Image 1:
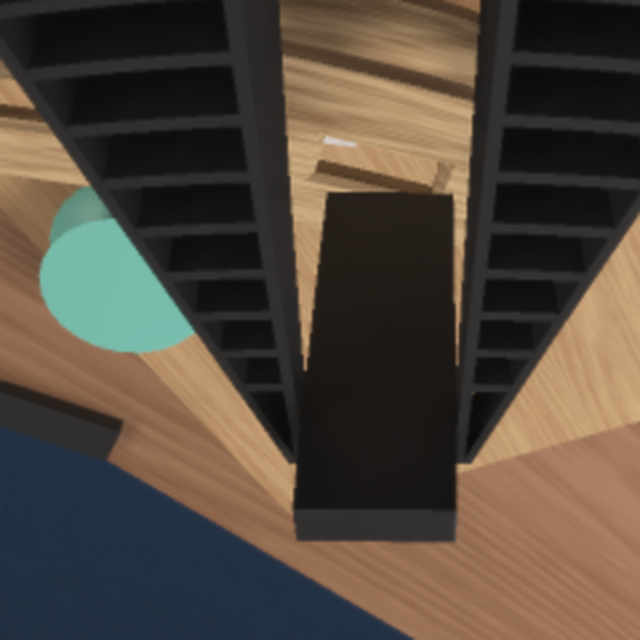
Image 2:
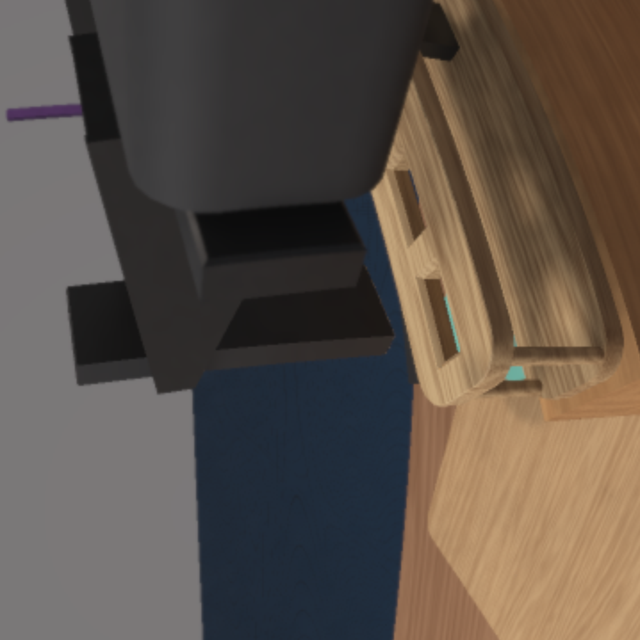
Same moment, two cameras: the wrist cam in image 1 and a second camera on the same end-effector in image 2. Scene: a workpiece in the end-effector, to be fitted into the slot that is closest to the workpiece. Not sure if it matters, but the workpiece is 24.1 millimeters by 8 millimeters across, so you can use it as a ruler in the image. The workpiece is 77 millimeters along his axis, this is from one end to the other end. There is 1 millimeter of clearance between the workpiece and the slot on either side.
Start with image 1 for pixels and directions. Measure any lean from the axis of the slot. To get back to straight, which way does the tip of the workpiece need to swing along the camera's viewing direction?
Away from the camera
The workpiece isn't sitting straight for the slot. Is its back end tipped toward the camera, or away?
Away
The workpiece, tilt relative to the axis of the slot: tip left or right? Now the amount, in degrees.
1° left
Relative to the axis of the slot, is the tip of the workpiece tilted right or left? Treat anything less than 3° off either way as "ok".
ok
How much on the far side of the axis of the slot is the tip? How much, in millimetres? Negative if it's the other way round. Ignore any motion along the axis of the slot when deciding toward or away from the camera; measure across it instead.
-6.5
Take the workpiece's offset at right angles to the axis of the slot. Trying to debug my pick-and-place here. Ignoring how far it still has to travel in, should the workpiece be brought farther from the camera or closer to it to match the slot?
Farther
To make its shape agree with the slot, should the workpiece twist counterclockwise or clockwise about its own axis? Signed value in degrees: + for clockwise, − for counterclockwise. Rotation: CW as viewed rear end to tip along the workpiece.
16
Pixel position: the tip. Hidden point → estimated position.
(390, 207)
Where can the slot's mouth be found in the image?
(379, 171)
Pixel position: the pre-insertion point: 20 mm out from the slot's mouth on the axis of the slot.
(374, 225)
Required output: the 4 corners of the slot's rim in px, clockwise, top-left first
(325, 138), (445, 168), (431, 203), (314, 176)
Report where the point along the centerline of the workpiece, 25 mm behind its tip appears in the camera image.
(385, 290)
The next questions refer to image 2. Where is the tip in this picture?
(376, 308)
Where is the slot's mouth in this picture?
(437, 312)
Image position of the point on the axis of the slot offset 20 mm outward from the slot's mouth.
(373, 314)
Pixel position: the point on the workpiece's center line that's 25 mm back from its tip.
(284, 314)
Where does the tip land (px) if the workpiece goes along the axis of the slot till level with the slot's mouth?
(450, 307)
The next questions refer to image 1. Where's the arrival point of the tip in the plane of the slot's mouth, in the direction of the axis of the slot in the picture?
(394, 147)
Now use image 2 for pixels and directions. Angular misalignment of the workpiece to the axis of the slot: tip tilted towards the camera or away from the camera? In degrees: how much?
1° towards
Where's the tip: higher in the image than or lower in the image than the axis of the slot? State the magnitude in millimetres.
1.4 mm higher
